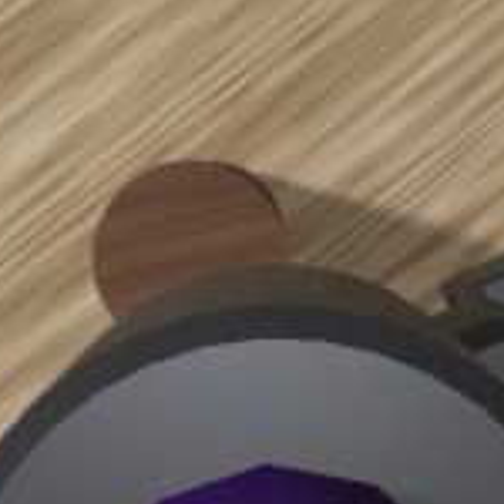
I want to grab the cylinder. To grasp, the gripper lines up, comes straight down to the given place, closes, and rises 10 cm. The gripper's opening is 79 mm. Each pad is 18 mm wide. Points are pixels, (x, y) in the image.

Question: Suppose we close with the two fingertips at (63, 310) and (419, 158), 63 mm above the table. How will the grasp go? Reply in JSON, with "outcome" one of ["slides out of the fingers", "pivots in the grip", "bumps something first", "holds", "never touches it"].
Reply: {"outcome": "holds"}
